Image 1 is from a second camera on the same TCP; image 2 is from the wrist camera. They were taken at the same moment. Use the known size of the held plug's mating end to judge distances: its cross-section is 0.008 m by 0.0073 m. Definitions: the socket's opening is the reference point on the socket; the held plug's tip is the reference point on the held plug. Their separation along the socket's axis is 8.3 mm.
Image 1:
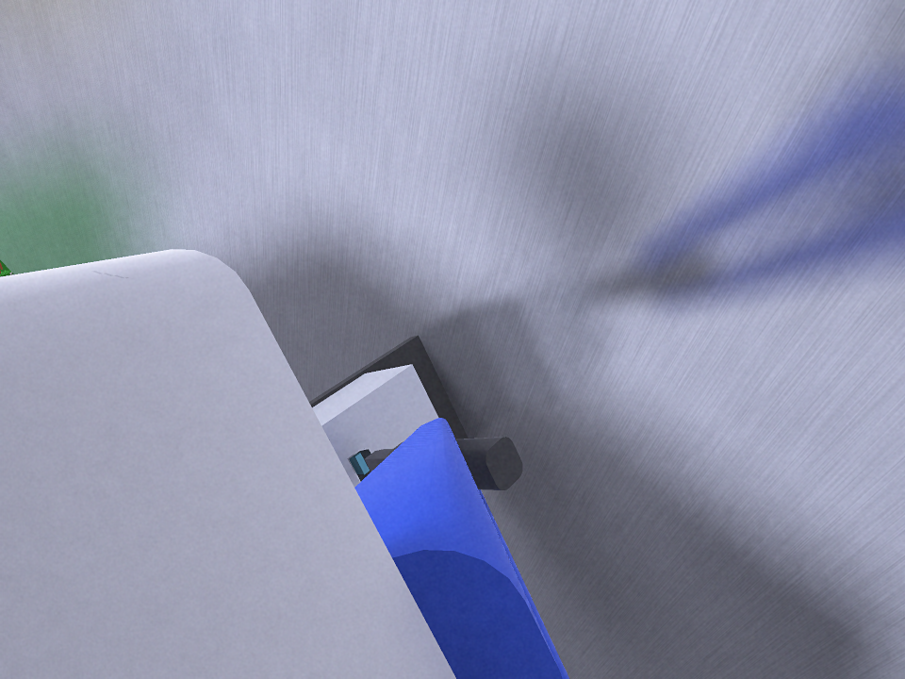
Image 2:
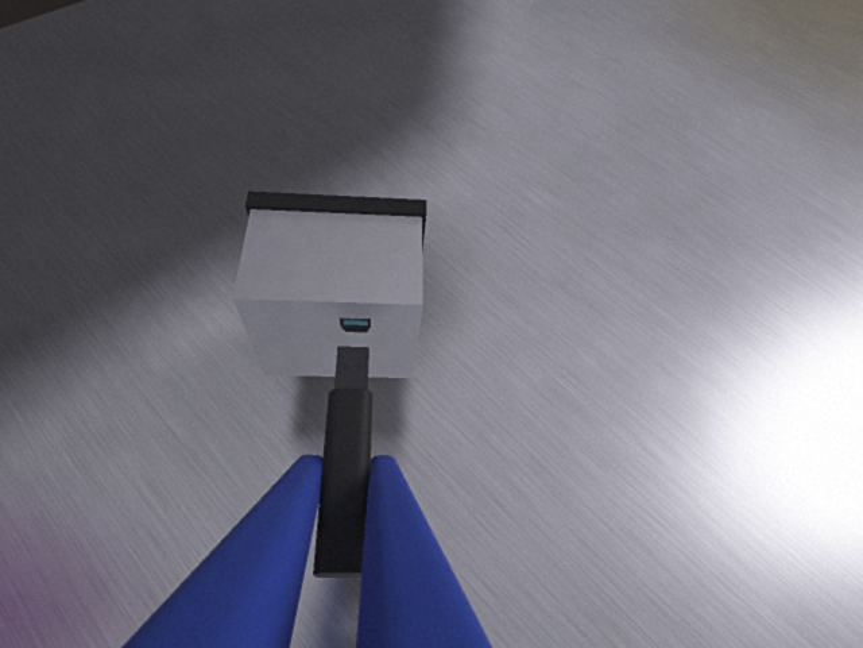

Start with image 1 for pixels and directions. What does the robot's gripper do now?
It's lined up and straight, so slide it straight in.
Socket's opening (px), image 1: (363, 463)
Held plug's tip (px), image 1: (378, 463)
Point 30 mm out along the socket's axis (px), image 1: (423, 463)
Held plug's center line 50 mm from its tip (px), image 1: (496, 463)
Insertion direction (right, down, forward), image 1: [-0.64, 0.15, 0.75]
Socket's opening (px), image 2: (355, 325)
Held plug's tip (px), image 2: (353, 352)
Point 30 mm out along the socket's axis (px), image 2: (348, 433)
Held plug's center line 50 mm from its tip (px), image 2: (340, 561)
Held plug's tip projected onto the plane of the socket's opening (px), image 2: (355, 325)
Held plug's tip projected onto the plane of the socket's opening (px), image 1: (363, 463)
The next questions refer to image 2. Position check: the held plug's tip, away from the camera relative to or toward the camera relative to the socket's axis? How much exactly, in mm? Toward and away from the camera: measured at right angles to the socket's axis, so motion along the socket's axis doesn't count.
0.0 mm
